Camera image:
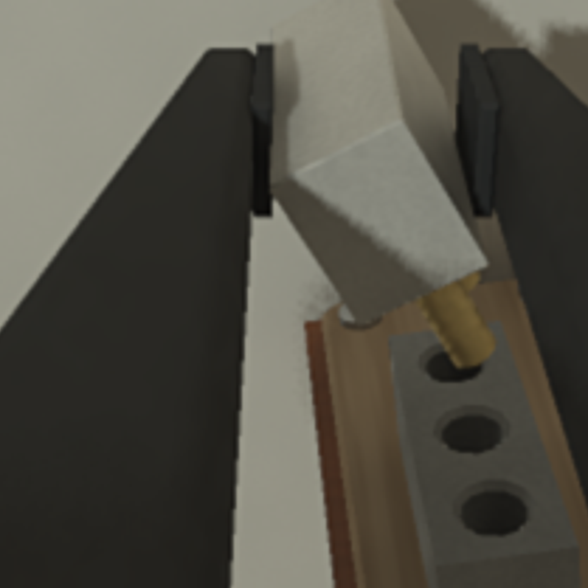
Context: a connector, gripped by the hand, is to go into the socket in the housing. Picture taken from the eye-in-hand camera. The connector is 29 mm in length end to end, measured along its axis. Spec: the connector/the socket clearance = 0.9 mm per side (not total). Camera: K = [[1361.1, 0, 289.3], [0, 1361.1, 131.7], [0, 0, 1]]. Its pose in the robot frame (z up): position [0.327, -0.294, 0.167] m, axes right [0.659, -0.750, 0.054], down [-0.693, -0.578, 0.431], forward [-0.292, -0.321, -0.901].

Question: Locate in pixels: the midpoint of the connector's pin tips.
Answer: (459, 282)

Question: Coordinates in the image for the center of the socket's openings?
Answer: (471, 428)

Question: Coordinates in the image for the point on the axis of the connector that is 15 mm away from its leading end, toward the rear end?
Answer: (392, 173)

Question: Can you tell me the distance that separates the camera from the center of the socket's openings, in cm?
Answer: 14.6 cm

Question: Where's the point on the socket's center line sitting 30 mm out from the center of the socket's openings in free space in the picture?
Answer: (450, 174)

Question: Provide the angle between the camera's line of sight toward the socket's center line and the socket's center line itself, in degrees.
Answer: 51

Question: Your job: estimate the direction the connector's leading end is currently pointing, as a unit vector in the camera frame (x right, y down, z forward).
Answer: [0.50, 0.78, 0.39]

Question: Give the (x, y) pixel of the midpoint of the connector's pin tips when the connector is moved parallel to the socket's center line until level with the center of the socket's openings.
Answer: (468, 382)

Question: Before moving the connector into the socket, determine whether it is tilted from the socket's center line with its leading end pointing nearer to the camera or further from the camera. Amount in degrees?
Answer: 2° further

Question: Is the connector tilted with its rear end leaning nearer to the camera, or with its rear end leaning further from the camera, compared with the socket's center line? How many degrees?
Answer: 2° nearer

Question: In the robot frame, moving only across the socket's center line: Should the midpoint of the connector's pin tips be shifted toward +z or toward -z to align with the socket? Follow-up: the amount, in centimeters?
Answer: 0.78 cm +z

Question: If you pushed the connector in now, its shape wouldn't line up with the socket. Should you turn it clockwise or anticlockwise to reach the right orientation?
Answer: Turn it anticlockwise.

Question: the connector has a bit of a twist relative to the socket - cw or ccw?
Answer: cw

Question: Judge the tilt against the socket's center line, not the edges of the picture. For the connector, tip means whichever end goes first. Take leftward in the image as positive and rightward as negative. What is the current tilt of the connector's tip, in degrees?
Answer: -23°

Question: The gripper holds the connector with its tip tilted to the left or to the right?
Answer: The tip is tilted to the right.

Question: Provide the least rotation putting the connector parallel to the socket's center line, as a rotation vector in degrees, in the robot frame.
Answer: [1, 0, -23]

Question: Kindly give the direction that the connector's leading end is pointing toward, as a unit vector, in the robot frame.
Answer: [-0.32, -0.95, 0.01]

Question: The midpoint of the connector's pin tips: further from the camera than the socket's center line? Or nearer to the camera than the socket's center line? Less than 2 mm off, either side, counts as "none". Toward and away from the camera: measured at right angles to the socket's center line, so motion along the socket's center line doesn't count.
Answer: further

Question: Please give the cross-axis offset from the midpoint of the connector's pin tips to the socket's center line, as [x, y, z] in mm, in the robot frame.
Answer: [-0.7, 0.6, 7.8]
